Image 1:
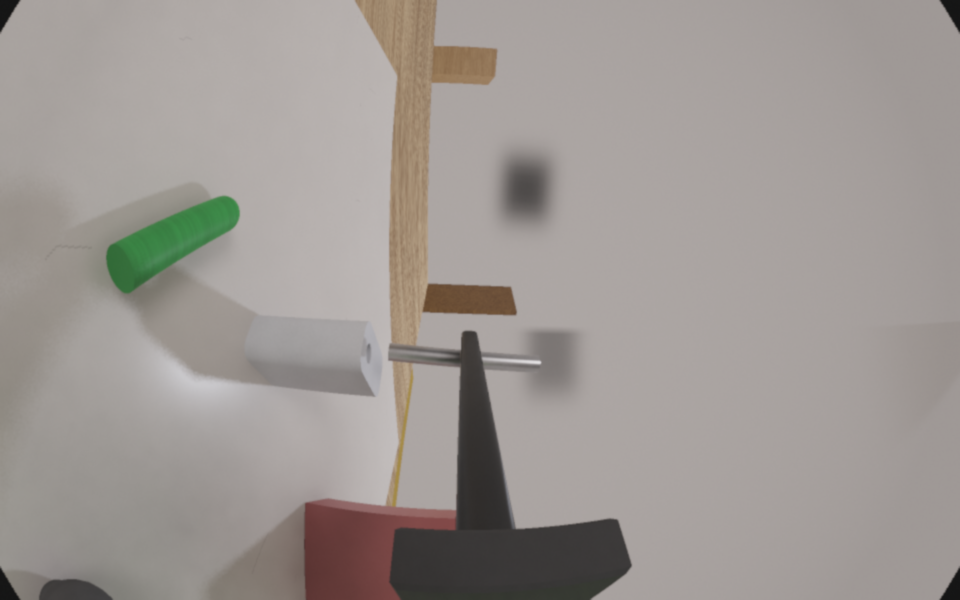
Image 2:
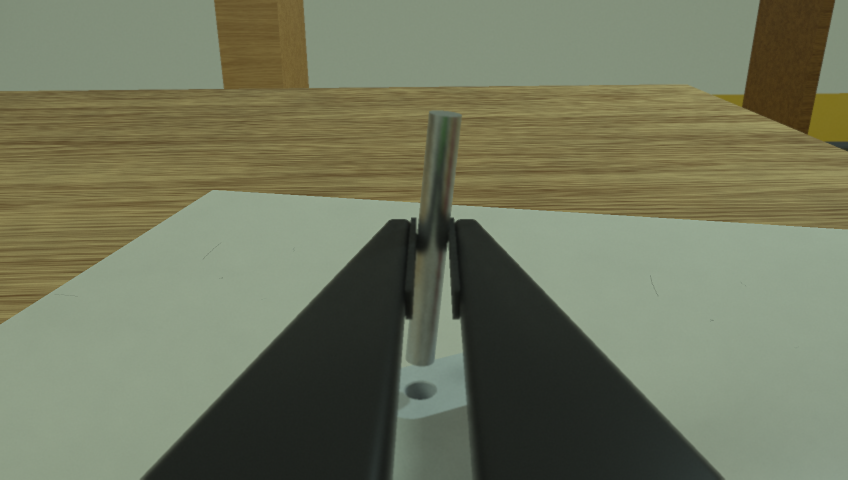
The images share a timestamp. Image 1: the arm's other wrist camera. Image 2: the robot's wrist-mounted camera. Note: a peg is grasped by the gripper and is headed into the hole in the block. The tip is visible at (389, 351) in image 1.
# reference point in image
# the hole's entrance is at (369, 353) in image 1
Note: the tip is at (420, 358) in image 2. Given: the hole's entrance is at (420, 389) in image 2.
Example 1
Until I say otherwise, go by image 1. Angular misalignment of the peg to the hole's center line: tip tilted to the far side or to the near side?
Near side
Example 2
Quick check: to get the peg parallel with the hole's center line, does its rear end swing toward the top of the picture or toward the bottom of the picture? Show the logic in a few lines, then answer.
Tip at (389, 351)
50 mm back along its center line: (515, 362)
If it were straight, that would be at (518, 356)
The difference has a component of 6.9 px toward the bottom of the picture
At about 2.52 px/mm, that's 6.9 / 2.52 = 2.7 mm
Its rear end leans asin(2.7 / 50) = 3° that way, so its tip points toward the top of the picture
Answer: Up
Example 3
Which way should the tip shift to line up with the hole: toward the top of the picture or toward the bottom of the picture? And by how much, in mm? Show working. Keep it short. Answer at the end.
Tip at (389, 351), hole at (369, 353)
Gap along the axis ≈ 7.7 mm
Pushed straight in, it lands at (369, 350)
Its miss has a component of 2.8 px toward the top of the picture
Scale that way ≈ 2.57 px/mm
Offset = 2.8 / 2.57 = 1.1 mm
Answer: 1.1 mm down
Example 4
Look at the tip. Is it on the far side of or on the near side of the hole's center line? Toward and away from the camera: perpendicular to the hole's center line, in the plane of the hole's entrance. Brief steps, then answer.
Image 1: tip at (389, 351), hole at (369, 353)
Image 2: tip at (420, 358), hole at (420, 389)
Let g be the gap along the axis, d the offset away from image 1's camera, and s the offset downward in image 1
s ≈ -1.1 mm
In image 1 it looks 7.8 mm out along the axis: 0.97 g + 0.25 d = 7.8
In image 2 it looks 0.0 mm across the axis (right is positive): 0.63 d + 0.78 s = 0.0
Solving: g = 7.7 mm, d = 1.4 mm
Answer: Far side
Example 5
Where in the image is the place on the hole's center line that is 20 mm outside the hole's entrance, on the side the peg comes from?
(420, 356)
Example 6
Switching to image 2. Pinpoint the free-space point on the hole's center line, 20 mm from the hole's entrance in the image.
(419, 317)
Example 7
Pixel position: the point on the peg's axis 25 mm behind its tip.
(429, 263)
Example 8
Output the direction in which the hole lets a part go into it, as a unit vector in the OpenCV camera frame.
[0.00, 0.93, 0.37]
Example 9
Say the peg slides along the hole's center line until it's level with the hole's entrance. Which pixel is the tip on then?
(420, 386)
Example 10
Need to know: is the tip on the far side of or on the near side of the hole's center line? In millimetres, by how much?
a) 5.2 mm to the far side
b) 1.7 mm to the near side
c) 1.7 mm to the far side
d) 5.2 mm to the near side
c
